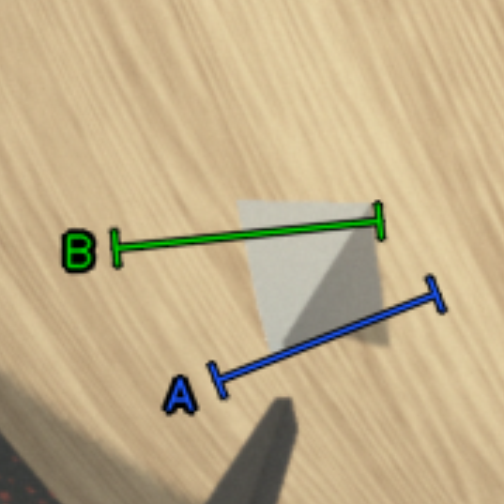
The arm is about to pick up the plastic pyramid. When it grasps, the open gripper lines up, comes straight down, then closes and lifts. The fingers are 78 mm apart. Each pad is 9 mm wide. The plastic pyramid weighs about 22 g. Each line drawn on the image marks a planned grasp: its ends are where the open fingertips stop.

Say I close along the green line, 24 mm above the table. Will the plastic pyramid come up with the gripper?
No.
